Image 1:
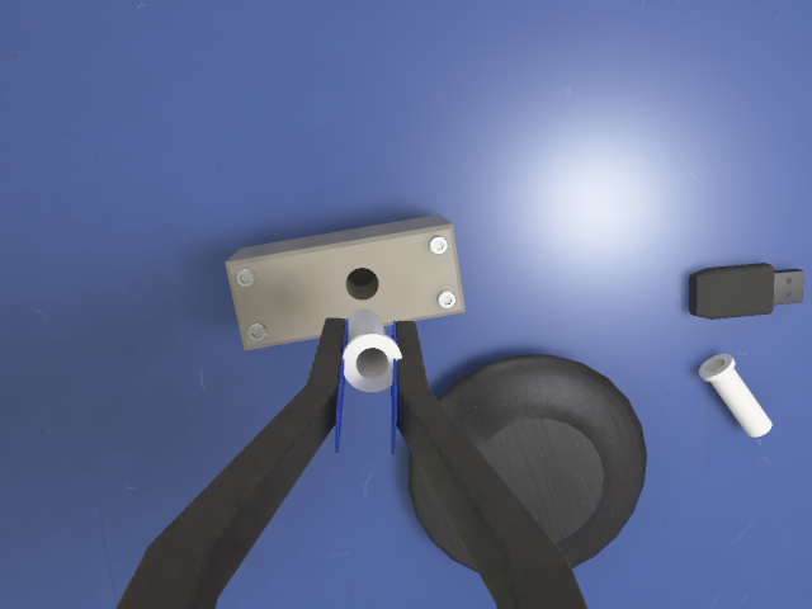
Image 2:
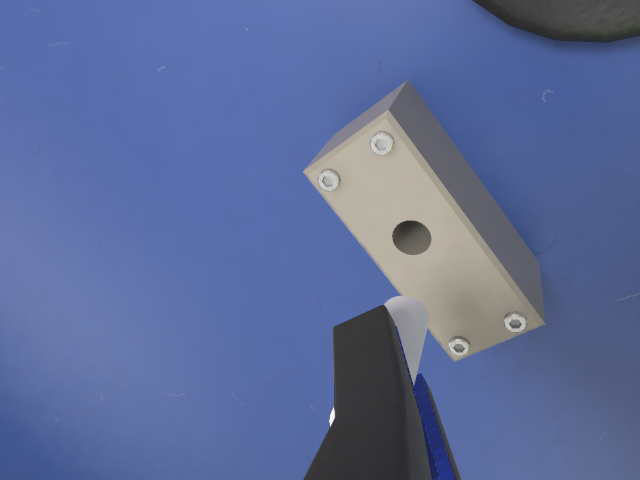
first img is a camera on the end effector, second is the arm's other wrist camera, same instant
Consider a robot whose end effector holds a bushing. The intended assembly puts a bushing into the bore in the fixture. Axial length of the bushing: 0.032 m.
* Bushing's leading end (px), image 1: (363,326)
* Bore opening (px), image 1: (362,284)
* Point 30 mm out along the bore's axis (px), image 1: (363,304)
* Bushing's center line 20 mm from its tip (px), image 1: (368,348)
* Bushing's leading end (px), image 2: (405,316)
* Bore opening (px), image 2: (411,237)
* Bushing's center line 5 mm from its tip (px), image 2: (400,330)
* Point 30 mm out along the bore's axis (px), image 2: (392,301)
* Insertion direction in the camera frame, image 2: [0.28, -0.46, 0.84]
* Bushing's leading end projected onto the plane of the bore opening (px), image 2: (426,232)
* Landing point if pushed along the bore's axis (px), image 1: (361,297)

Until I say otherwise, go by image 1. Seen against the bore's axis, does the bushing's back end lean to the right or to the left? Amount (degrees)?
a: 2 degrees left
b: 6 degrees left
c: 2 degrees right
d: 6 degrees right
c

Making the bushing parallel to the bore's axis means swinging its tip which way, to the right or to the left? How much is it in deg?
2 degrees right

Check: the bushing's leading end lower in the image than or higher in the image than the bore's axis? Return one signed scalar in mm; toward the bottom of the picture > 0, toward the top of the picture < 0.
4

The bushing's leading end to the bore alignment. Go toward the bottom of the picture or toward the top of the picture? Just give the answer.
Up

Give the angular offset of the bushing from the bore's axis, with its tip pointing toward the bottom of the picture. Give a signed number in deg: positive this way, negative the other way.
0

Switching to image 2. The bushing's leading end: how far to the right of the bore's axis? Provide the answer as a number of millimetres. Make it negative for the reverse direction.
3
